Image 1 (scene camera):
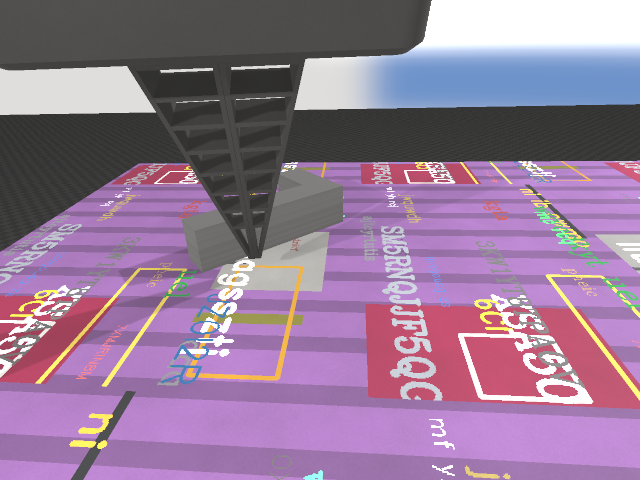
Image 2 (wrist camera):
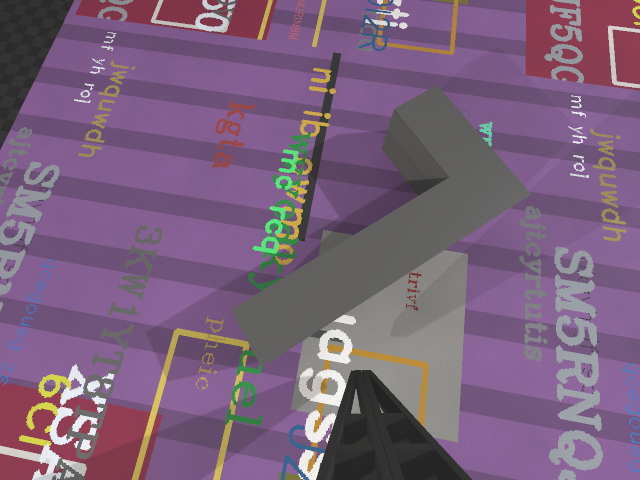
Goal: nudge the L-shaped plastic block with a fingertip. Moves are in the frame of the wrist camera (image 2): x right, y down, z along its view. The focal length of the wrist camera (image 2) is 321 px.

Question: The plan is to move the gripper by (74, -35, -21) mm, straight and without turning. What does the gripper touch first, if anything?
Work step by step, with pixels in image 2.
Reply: Path of the gripper's tip: (361, 376) to (612, 292)
Height above the table: 13 mm to 42 mm
Nothing is in the way.
Answer: Nothing
